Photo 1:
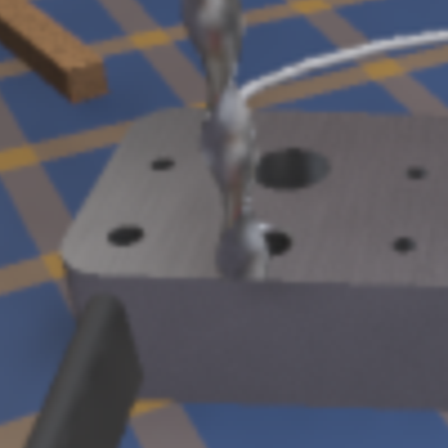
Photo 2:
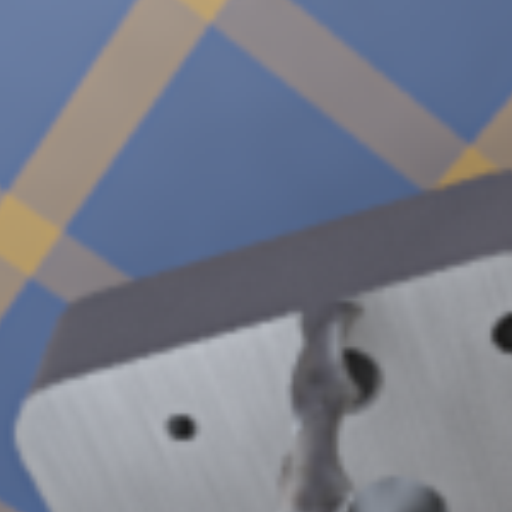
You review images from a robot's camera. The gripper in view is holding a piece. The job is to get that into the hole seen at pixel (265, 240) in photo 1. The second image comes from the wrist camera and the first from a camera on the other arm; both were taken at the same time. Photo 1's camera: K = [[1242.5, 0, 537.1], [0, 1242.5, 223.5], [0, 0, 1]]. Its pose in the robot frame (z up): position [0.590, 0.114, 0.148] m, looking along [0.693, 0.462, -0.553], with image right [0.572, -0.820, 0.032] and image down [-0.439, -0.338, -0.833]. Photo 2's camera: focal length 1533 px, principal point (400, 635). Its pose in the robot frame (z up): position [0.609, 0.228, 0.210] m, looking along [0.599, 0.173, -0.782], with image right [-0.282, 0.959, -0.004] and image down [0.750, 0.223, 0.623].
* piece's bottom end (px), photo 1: (243, 273)
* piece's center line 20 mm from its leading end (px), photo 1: (230, 168)
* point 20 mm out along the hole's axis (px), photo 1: (253, 138)
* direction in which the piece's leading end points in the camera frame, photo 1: [-0.03, 0.84, 0.55]
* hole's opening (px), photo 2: (344, 381)
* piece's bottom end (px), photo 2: (331, 315)
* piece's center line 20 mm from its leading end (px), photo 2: (325, 392)
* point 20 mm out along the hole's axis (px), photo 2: (339, 461)
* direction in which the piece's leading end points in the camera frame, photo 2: [0.00, -0.63, 0.78]
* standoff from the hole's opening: 0.2 mm
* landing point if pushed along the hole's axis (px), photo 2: (331, 315)
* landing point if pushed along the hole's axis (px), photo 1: (243, 273)
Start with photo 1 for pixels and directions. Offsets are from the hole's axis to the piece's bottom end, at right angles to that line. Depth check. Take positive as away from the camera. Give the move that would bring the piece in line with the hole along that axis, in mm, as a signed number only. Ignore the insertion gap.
+9.1
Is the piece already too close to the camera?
Yes
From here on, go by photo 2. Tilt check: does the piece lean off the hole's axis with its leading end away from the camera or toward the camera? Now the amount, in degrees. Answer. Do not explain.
0°
